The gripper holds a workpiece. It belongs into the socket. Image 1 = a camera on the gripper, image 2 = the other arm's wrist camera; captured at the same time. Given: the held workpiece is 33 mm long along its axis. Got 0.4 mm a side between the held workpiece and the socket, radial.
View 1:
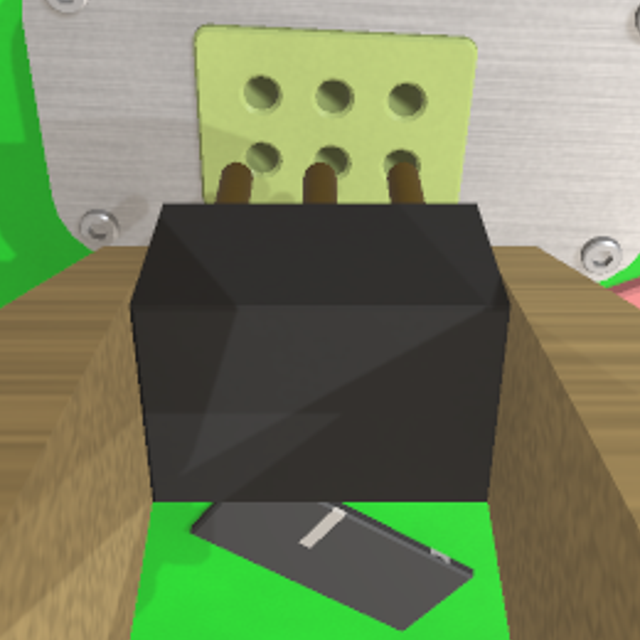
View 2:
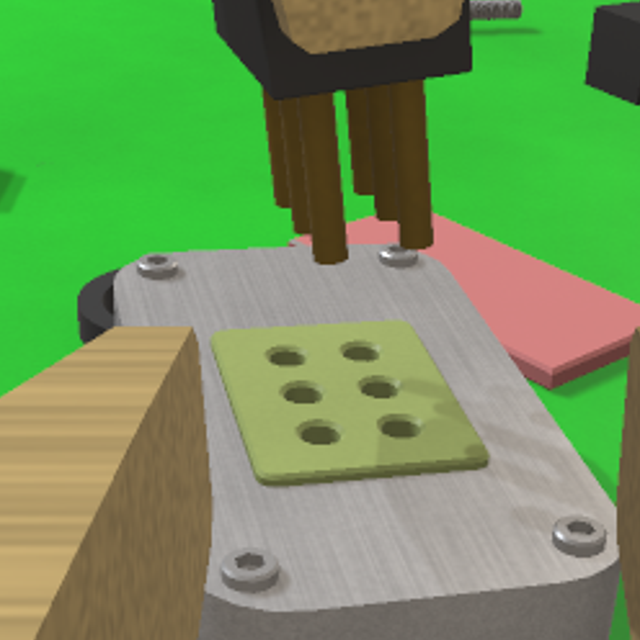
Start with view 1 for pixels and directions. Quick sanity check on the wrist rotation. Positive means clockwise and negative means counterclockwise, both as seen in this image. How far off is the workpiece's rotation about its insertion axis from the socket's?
-2°
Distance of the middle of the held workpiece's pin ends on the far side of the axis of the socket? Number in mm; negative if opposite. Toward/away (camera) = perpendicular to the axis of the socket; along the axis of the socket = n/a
0.0
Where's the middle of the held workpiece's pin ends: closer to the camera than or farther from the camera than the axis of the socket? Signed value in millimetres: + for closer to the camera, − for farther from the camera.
0.0
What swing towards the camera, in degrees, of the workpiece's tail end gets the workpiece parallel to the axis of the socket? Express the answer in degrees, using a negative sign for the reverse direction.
-7
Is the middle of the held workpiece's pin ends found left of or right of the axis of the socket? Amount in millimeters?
0.2 mm left
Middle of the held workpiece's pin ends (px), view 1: (319, 215)
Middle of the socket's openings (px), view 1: (331, 131)
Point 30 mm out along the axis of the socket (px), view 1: (313, 285)
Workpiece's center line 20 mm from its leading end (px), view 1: (319, 318)
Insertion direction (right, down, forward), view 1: [0.06, -0.63, 0.78]
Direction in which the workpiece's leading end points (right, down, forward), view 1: [0.00, -0.53, 0.85]
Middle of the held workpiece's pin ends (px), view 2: (351, 222)
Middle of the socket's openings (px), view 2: (342, 389)
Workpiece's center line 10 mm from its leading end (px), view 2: (341, 118)
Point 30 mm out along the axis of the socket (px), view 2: (356, 98)
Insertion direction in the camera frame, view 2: [-0.07, 0.85, 0.53]
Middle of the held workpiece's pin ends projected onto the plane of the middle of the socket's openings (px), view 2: (342, 390)
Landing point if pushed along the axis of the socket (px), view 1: (330, 131)
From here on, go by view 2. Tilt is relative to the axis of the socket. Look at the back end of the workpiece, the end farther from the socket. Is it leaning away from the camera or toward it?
Away
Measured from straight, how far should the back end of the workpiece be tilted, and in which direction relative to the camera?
2°, toward the camera
